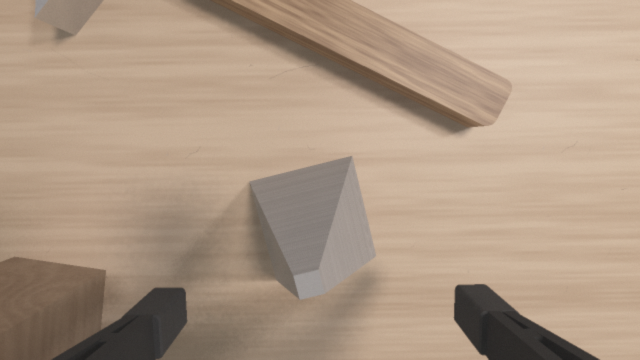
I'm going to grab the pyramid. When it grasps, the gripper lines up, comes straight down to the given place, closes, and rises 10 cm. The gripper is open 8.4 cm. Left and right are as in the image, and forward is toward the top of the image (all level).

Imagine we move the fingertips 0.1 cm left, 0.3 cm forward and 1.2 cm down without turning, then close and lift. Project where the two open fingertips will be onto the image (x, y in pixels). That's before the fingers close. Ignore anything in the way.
(195, 282) and (436, 279)

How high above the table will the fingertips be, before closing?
5.8 cm

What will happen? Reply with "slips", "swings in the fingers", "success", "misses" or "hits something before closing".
success
